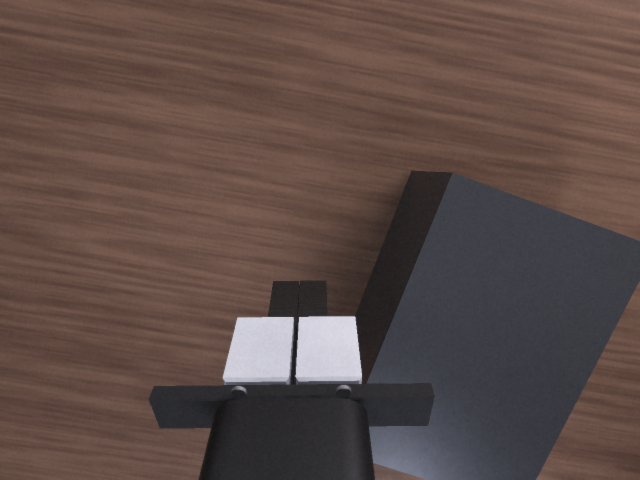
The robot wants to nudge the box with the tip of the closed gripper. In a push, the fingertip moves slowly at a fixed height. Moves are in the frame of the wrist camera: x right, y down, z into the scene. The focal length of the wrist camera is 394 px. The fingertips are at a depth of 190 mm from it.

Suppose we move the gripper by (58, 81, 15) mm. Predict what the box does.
It slides, and turns counterclockwise by about 30° (seen from above).

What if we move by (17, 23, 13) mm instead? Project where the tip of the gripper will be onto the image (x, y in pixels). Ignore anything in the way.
(334, 329)
